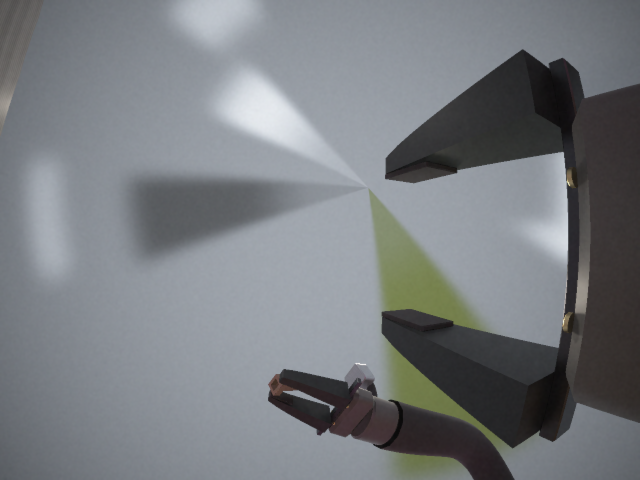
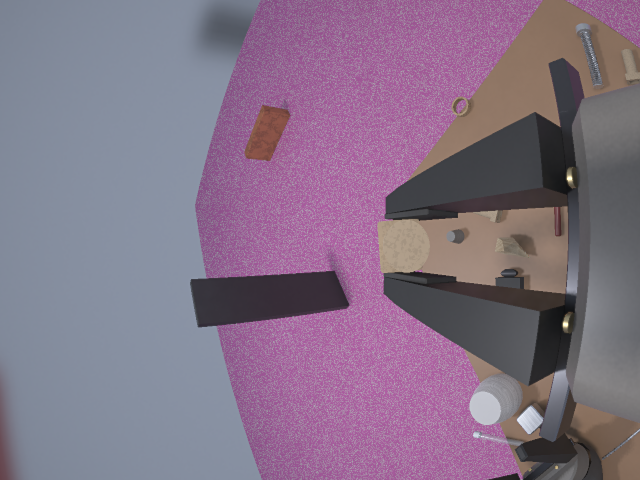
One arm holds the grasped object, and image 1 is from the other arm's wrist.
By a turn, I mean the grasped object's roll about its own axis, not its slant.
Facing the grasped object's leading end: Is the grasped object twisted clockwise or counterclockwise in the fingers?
Clockwise
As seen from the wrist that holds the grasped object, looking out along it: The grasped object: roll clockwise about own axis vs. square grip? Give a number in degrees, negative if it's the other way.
-6
